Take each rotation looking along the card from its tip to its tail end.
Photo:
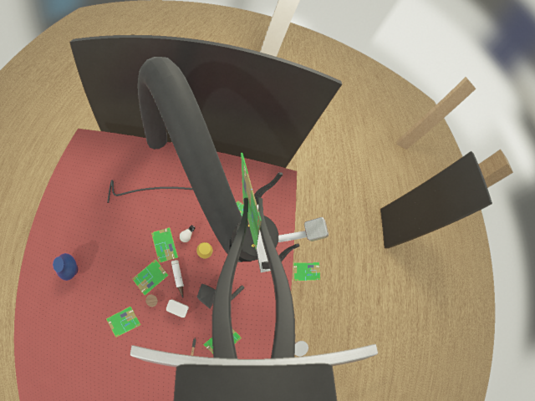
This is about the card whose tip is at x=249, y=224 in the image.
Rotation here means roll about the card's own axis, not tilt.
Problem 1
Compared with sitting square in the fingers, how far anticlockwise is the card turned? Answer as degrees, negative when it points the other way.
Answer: -15

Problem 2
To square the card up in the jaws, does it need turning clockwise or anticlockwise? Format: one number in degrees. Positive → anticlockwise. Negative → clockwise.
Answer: +15
